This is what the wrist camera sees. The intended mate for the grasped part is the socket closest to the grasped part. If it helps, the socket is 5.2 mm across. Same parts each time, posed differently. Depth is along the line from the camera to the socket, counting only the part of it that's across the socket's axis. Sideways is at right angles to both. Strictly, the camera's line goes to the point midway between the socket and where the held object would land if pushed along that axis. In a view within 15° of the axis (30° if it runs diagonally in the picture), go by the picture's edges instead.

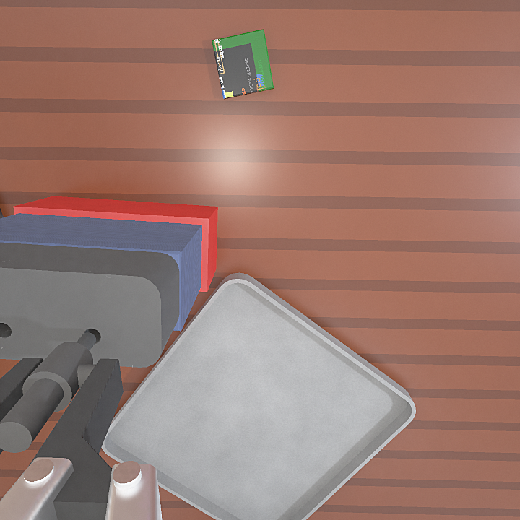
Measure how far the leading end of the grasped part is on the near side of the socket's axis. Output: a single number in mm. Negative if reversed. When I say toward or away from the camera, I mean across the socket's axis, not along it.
0.2

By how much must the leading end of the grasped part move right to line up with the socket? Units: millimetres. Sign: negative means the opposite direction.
0.2
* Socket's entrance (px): x=92, y=336

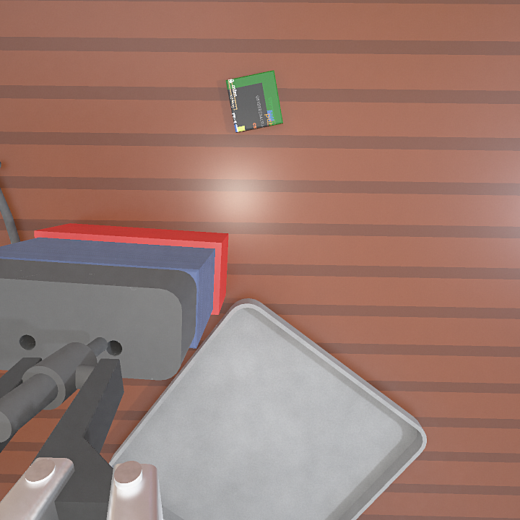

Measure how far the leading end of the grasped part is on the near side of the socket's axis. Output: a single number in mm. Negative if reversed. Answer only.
1.2

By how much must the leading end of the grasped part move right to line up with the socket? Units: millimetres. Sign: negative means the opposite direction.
3.8
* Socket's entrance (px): x=113, y=348

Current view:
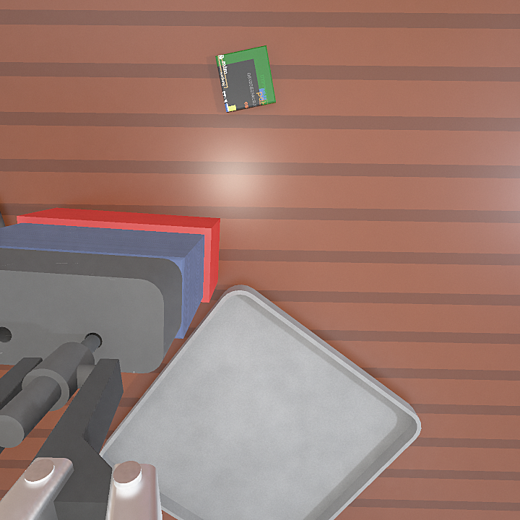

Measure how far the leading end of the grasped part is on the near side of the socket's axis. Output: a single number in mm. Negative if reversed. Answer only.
-0.1

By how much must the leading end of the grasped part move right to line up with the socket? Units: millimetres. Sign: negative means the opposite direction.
-0.1
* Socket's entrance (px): x=93, y=340

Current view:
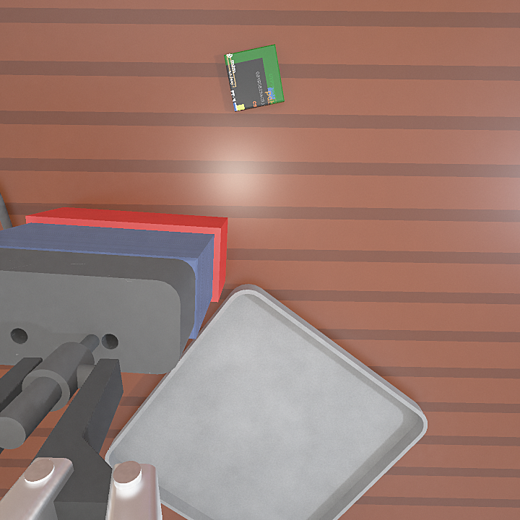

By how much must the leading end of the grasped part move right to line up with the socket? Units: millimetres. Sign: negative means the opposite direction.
4.1
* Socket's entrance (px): x=109, y=341

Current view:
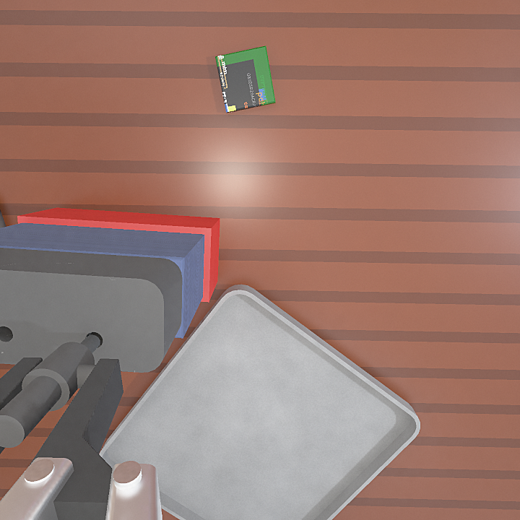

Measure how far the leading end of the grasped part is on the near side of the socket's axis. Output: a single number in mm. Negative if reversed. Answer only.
0.1

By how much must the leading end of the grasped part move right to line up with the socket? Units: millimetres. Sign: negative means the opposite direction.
0.0
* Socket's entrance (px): x=94, y=340
